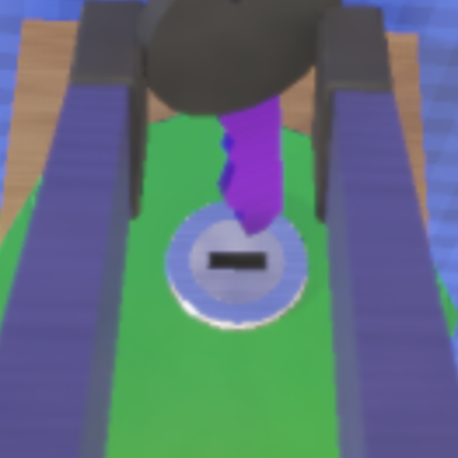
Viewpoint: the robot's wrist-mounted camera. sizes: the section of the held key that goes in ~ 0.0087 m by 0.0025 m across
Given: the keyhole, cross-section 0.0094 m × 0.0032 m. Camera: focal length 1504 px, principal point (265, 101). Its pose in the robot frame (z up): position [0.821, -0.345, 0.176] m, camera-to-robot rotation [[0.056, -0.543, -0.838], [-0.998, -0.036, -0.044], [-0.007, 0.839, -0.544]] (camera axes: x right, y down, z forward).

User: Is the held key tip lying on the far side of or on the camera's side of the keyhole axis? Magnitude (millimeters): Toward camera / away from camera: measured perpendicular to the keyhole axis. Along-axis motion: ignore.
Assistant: 7.3 mm to the camera's side
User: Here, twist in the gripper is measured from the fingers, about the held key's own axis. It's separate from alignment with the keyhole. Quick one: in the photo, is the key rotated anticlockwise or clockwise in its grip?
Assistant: It's rotated anticlockwise in its grip.
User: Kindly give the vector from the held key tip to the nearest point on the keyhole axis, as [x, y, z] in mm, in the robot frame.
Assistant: [0.0, 1.3, -7.4]
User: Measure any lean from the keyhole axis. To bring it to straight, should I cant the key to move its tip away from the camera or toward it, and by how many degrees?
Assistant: Tip away from the camera, 9°
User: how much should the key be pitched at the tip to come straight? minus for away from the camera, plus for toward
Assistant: -9°
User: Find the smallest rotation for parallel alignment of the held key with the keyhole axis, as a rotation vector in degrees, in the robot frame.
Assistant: [0, -9, -5]
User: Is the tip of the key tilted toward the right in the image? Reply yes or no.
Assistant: yes
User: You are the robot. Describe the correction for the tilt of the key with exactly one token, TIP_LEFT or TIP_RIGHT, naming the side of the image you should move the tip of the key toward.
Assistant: TIP_LEFT
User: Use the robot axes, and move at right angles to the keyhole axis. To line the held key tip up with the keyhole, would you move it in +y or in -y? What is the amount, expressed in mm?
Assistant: 1.3 mm +y
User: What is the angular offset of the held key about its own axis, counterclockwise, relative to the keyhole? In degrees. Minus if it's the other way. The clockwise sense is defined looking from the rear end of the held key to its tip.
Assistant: 25
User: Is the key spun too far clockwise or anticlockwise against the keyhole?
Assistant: anticlockwise
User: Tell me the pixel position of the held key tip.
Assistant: (252, 227)
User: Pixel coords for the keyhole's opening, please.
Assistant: (237, 261)
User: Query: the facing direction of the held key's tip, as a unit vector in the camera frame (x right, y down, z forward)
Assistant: [0.03, 0.67, 0.74]
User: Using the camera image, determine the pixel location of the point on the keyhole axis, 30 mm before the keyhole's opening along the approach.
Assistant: (245, 162)
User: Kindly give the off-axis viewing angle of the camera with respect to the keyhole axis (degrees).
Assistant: 27
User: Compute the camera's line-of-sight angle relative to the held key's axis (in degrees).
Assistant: 37
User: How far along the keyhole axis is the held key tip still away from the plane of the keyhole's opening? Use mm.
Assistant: 25.0 mm
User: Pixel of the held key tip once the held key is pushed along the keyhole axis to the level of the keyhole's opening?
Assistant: (245, 305)
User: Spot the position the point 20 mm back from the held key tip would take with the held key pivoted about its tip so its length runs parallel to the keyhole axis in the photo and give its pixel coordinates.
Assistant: (259, 153)
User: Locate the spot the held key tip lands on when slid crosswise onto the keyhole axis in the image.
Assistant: (243, 180)
